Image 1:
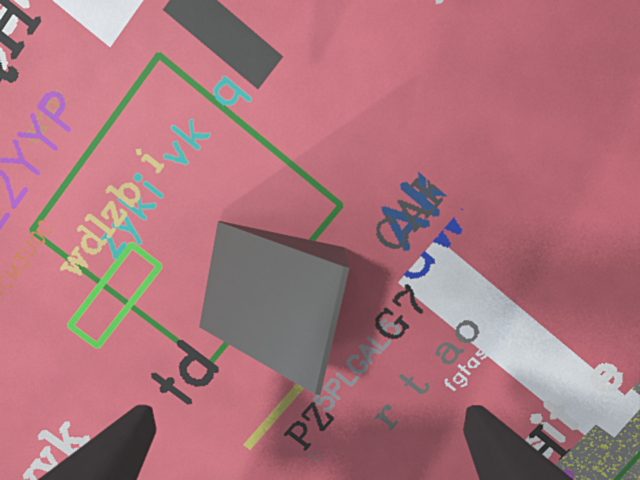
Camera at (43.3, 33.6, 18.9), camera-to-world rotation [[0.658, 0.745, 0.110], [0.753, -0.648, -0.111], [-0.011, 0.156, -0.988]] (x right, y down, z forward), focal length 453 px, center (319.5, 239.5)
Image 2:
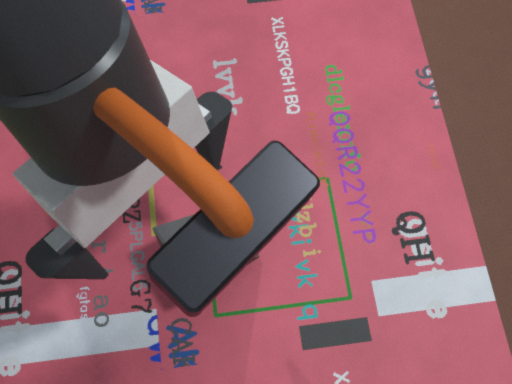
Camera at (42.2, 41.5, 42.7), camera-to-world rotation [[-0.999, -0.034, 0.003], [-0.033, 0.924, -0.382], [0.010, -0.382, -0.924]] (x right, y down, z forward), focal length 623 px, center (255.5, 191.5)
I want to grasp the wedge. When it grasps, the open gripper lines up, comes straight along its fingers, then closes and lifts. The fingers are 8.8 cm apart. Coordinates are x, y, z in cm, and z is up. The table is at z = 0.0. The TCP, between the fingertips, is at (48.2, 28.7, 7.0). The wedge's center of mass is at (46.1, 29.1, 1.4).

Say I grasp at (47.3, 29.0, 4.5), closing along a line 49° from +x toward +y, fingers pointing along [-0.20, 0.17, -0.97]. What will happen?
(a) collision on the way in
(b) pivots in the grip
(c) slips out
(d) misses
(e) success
d
